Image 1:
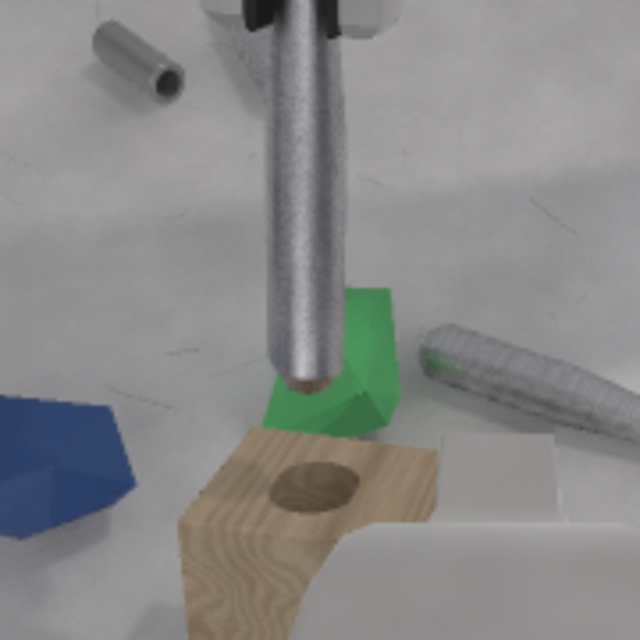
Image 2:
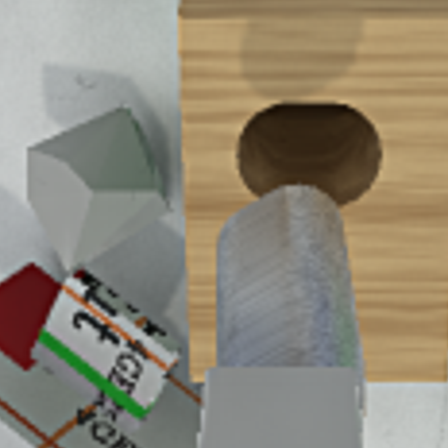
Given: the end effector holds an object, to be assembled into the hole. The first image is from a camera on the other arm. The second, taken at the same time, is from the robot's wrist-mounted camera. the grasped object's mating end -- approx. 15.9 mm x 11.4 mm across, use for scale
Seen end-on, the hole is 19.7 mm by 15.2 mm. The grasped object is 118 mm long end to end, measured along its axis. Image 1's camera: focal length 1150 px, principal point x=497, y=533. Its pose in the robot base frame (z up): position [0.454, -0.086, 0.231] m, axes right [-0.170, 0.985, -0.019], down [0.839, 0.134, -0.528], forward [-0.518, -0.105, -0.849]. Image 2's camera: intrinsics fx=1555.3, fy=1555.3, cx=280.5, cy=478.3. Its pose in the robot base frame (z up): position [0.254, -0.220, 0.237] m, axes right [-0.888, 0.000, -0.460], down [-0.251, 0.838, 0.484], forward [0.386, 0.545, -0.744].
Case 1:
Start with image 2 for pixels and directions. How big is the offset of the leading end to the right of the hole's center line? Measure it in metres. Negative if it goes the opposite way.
-0.0041
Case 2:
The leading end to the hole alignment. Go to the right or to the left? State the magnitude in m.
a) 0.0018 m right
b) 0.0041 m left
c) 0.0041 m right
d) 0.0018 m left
c
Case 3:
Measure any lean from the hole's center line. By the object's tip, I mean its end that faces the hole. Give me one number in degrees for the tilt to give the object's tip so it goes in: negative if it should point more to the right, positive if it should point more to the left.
-2°
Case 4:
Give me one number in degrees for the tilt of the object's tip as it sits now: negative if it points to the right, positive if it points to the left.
+2°
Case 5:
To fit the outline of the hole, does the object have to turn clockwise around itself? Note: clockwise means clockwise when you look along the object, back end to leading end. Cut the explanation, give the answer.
yes
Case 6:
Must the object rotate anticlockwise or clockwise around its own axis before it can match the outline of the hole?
clockwise
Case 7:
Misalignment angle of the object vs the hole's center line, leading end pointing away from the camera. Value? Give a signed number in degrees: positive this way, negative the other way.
-1
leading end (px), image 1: x=305, y=382
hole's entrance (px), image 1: x=314, y=486
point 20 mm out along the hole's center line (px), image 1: x=312, y=385
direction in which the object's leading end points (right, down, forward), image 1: [-0.08, 0.87, 0.49]
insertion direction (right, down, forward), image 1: [-0.06, 0.85, 0.52]
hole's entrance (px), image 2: x=309, y=156
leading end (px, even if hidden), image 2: x=278, y=223
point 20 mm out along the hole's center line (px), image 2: x=311, y=215
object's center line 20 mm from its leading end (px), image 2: x=284, y=298
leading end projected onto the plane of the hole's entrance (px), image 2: x=279, y=156
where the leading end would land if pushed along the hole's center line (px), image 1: x=308, y=497
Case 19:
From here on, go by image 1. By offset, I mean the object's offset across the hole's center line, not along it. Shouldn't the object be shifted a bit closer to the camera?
No
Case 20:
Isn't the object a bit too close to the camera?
Yes
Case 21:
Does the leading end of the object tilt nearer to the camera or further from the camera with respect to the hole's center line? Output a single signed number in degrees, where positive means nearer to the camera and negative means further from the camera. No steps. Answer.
1
